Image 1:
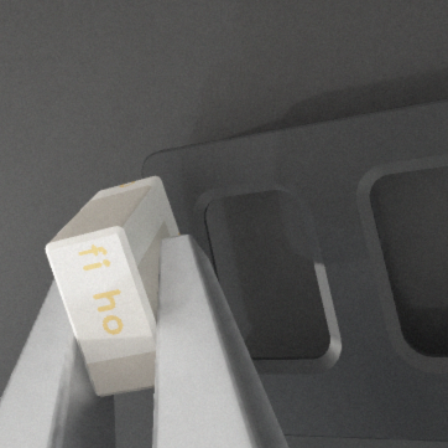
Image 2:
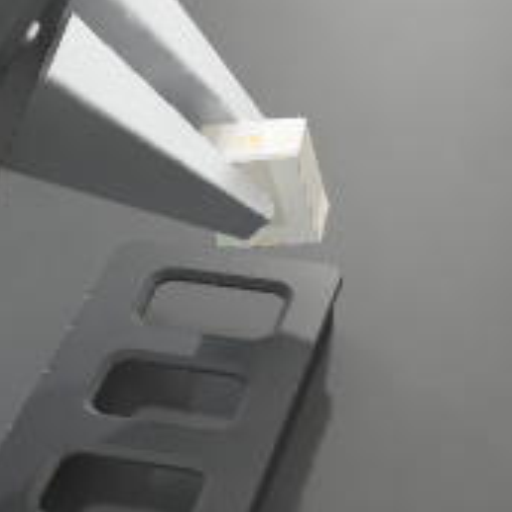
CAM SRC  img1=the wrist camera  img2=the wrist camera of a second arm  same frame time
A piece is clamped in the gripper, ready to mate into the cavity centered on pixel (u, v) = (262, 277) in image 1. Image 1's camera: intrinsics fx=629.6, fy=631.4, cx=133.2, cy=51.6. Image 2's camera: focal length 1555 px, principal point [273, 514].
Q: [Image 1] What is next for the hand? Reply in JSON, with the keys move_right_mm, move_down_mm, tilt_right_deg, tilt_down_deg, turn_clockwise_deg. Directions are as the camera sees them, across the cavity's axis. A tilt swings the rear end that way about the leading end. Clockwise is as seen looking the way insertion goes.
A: {"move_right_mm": 17.6, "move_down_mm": 6.5, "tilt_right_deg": -12, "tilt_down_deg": -7, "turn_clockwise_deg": 4}
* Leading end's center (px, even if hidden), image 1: [149, 244]
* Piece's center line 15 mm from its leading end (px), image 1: [126, 282]
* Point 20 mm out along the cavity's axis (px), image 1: [227, 317]
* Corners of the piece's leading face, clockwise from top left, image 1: [101, 193], [157, 178], [197, 295], [141, 307]
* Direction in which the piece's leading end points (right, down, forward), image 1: [0.26, -0.11, 0.96]
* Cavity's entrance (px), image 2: [212, 303]
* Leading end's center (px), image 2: [274, 228]
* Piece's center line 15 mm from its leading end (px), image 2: [257, 176]
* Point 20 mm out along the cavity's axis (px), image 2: [207, 226]
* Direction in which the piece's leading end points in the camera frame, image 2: [0.23, 0.61, 0.76]
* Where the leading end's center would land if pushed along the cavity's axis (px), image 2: [275, 268]
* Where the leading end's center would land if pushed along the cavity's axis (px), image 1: [173, 229]

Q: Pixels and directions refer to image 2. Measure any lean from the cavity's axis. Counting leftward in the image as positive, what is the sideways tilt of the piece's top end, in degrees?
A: 12.1°

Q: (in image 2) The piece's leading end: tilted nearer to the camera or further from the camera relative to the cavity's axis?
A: Further

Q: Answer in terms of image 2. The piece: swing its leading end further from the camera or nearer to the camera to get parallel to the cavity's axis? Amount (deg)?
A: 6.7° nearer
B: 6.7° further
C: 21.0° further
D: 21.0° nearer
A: A
